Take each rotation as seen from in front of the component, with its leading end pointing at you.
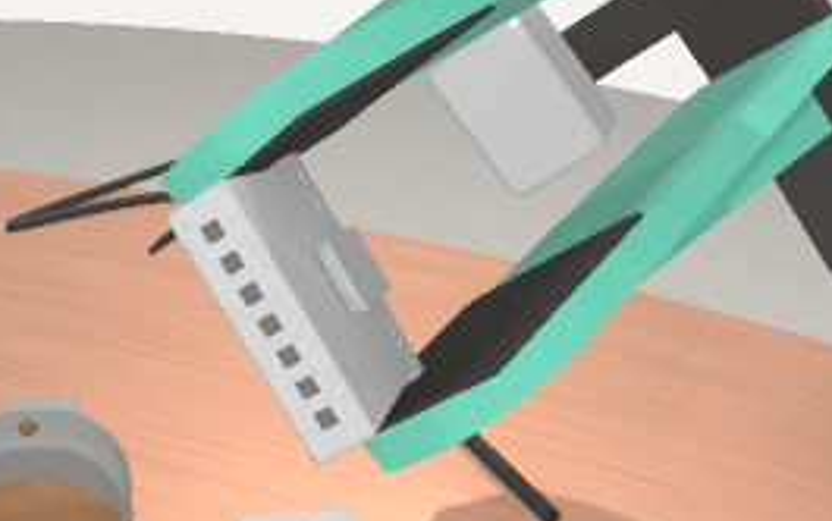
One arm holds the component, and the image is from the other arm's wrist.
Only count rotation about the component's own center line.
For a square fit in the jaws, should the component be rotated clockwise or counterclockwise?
Counterclockwise
